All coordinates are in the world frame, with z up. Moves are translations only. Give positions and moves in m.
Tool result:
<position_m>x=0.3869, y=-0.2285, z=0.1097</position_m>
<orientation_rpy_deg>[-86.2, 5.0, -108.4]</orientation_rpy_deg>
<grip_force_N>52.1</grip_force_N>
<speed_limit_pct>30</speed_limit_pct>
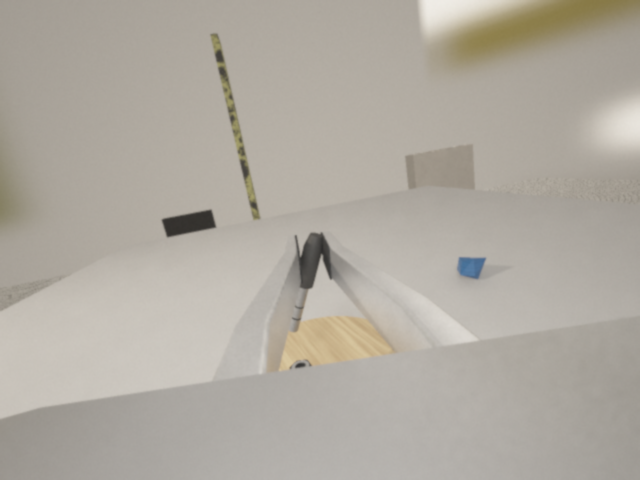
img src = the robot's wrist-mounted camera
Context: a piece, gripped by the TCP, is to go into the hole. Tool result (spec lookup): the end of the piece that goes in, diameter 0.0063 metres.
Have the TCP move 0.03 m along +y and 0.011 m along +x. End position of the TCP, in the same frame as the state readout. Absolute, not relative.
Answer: x=0.3979, y=-0.1985, z=0.1097
